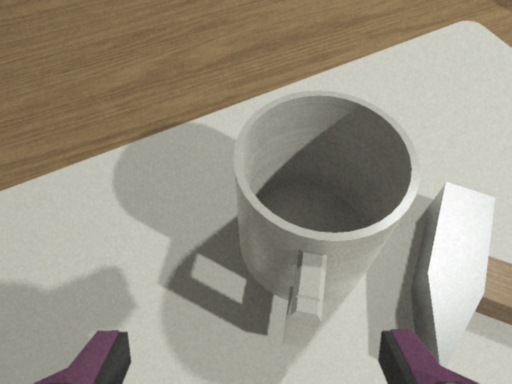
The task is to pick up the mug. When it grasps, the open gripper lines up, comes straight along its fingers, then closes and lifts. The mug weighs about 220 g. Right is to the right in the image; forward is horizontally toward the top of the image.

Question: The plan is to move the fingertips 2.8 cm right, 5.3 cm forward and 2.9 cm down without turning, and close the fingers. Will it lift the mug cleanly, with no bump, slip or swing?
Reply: No

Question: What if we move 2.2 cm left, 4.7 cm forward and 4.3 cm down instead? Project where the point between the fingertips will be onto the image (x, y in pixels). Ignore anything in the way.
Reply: (202, 247)

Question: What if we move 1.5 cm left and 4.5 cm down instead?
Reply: (212, 370)

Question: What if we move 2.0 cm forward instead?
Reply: (254, 272)

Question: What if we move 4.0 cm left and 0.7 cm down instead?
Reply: (112, 350)

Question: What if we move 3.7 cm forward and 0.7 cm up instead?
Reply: (255, 211)

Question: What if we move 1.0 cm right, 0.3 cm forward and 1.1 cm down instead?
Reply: (288, 341)

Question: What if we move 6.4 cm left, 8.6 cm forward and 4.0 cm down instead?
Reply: (118, 167)

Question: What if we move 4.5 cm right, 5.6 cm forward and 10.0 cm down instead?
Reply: (336, 274)
